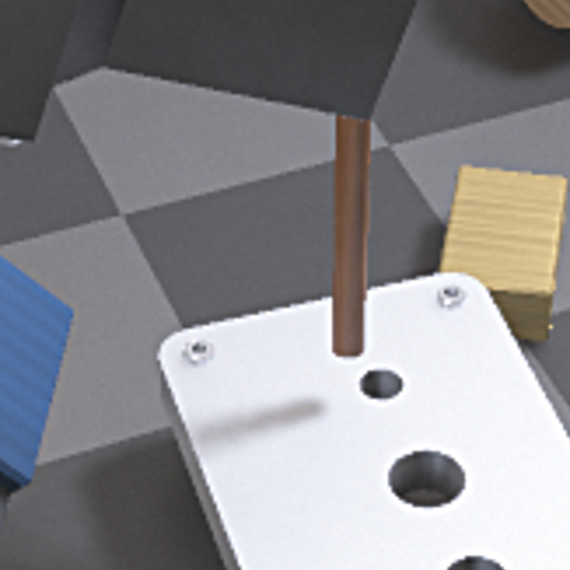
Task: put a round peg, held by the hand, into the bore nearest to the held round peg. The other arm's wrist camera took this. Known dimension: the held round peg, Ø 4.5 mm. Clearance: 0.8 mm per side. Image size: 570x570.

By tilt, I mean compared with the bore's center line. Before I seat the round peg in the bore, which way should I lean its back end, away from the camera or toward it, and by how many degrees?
Toward the camera, by 6 degrees.
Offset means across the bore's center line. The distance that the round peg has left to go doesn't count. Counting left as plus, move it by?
-5 mm
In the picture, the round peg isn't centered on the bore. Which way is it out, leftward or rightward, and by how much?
Leftward, 5 mm
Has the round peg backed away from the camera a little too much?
No
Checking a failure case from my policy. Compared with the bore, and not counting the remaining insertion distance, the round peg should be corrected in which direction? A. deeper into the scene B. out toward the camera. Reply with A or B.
A
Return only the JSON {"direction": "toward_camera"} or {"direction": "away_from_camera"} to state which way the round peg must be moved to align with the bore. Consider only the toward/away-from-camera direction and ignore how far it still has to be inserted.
{"direction": "away_from_camera"}
